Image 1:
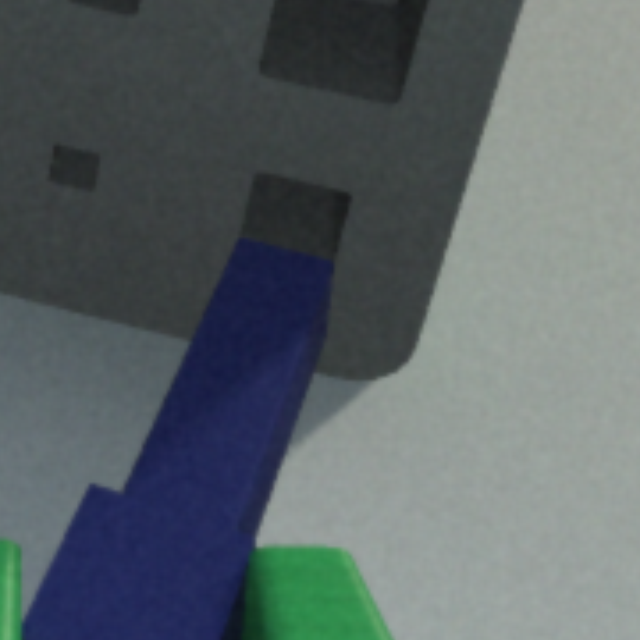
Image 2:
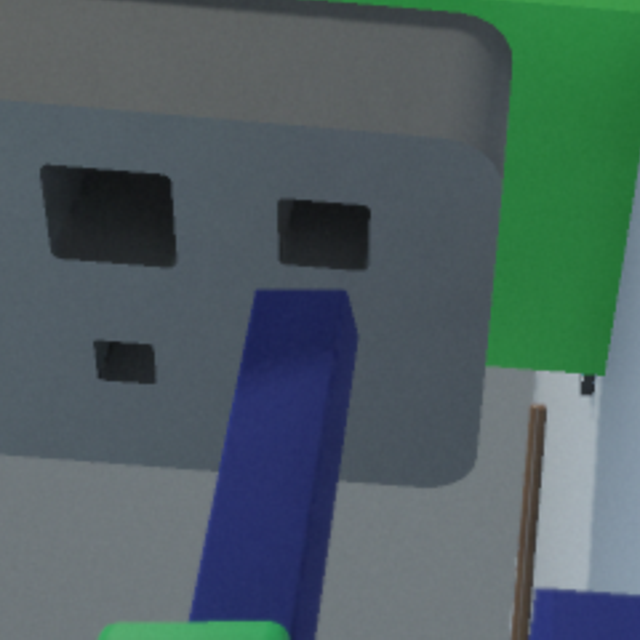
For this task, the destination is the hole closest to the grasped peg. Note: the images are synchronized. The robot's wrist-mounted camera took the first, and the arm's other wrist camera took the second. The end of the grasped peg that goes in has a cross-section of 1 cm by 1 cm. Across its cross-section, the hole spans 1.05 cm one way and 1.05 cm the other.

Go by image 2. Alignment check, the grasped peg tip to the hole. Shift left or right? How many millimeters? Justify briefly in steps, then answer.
Leading end at [307, 314], hole at [323, 235]
Gap along the axis ≈ 11.6 mm
Pushed straight in, it lands at [324, 240]
Its miss has a component of 1.2 px right
Scale that way ≈ 8.74 px/mm
Offset = 1.2 / 8.74 = 0.1 mm
So: Left, 0.1 mm
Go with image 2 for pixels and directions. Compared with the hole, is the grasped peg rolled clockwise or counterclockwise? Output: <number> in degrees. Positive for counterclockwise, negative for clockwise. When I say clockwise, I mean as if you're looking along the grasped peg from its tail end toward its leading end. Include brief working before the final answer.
Across its leading end, its midline runs from [262, 314] to [353, 314]
Matched to the hole, that would run from [261, 311] to [353, 318]
So it's rolled about 7° counterclockwise
So: 7
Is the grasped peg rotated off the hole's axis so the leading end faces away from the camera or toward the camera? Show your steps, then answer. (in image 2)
Leading end at [307, 314]
30 mm back along its center line: [261, 586]
If it were straight, that would be at [255, 555]
The difference has a component of 35.3 px away from the camera
At about 6.34 px/mm, that's 35.3 / 6.34 = 5.6 mm
Its tail end leans asin(5.6 / 30) = 11° that way, so its leading end points toward the camera
So: Toward
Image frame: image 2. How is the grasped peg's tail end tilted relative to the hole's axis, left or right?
Right
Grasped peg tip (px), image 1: [282, 288]
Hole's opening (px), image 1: [294, 220]
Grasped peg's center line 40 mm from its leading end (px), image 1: [164, 580]
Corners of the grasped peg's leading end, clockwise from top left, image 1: [237, 236], [334, 261], [326, 340], [231, 314]
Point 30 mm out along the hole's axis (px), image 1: [279, 419]
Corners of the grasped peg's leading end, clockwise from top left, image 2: [254, 288], [346, 289], [359, 339], [270, 338]
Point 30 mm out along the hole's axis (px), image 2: [277, 448]
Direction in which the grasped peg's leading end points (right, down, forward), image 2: [0.03, -0.72, 0.70]
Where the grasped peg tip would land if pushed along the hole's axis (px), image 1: [287, 219]
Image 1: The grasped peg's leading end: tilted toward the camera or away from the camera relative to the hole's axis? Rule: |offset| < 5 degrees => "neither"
neither
